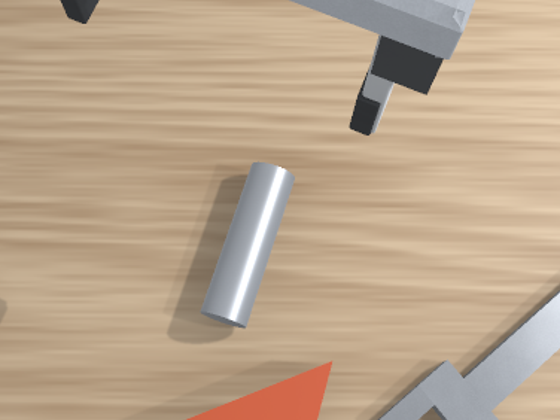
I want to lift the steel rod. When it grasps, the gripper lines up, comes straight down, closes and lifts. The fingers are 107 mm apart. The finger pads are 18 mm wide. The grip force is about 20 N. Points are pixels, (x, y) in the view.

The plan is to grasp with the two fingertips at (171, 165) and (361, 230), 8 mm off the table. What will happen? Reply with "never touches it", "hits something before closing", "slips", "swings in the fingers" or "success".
success
